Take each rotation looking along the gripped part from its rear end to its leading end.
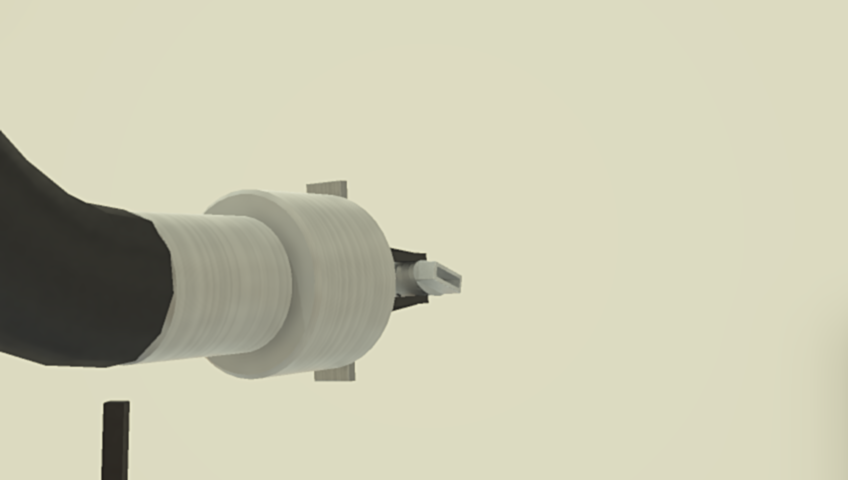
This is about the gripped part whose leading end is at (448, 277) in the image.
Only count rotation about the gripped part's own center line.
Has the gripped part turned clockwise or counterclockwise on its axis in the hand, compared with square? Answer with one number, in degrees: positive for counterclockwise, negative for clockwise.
16

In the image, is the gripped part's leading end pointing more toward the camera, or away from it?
Toward
